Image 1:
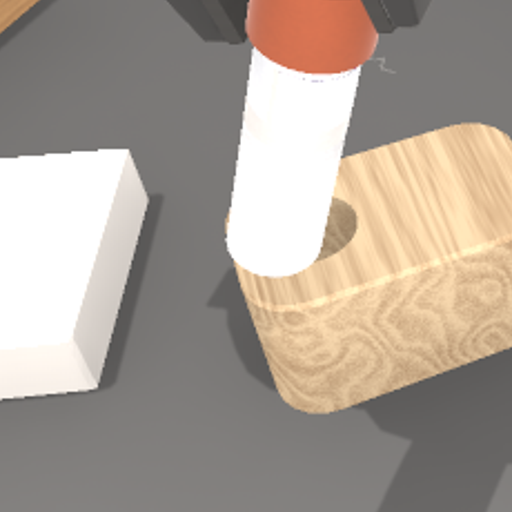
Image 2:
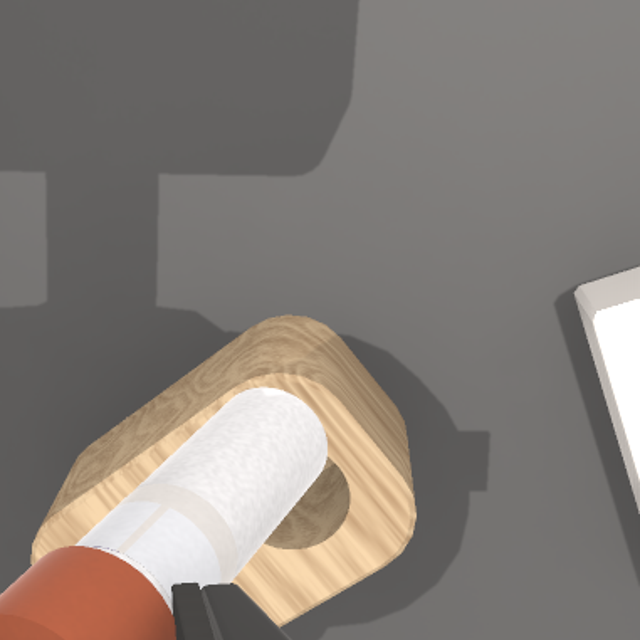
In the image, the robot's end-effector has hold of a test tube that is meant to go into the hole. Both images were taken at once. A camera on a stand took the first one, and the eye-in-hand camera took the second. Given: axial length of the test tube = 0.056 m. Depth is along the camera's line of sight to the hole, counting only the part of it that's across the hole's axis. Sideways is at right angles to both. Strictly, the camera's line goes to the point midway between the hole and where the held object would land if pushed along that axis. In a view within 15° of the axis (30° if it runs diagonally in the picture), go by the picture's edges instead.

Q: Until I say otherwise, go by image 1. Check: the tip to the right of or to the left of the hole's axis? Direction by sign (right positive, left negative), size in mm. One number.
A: -6

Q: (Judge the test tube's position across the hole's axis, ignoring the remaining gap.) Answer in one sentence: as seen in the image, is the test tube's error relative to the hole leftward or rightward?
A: Its error is leftward.

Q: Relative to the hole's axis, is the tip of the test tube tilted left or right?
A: left

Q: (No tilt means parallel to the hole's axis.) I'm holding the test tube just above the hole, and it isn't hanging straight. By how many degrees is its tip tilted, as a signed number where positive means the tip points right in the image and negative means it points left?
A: -17°

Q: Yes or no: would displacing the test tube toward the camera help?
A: No

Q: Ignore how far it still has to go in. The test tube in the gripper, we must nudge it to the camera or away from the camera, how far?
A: Away from the camera, 11 mm.

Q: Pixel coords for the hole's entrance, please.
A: (310, 228)

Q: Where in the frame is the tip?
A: (273, 244)

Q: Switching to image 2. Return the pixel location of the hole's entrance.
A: (289, 497)

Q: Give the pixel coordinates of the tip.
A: (274, 437)

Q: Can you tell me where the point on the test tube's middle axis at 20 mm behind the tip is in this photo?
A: (205, 511)

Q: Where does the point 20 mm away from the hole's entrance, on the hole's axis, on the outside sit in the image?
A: (281, 567)

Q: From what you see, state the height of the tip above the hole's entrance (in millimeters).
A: 9 mm

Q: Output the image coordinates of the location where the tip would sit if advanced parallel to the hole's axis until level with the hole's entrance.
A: (278, 410)

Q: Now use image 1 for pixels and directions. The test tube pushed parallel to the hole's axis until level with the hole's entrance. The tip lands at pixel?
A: (286, 285)

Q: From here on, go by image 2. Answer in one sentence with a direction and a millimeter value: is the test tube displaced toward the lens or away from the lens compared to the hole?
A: It is displaced 12 mm toward the lens.

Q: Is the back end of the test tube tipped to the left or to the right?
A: left

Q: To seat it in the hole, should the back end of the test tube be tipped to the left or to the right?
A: right
